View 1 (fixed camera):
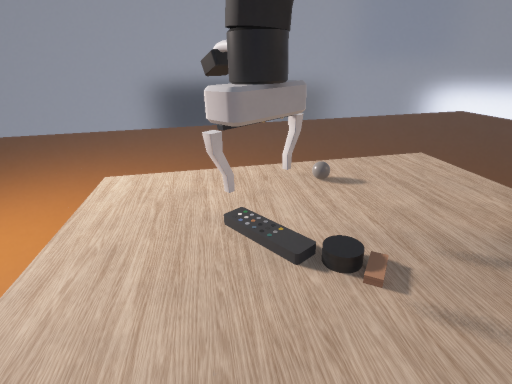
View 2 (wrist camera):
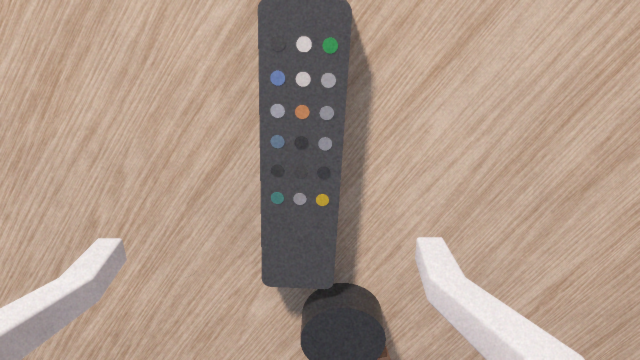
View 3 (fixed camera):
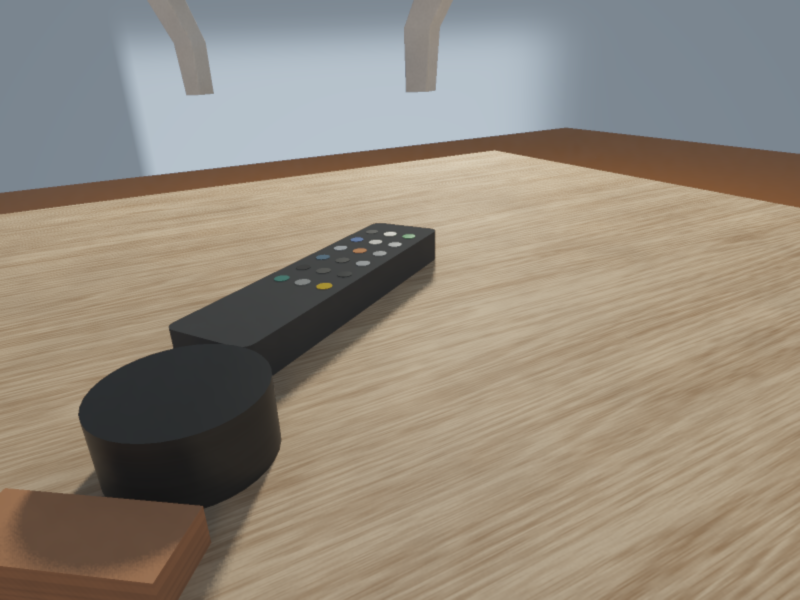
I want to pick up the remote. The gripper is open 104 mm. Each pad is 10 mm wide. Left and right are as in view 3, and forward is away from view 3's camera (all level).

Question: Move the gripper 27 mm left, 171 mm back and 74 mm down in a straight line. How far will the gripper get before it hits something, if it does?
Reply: All the way
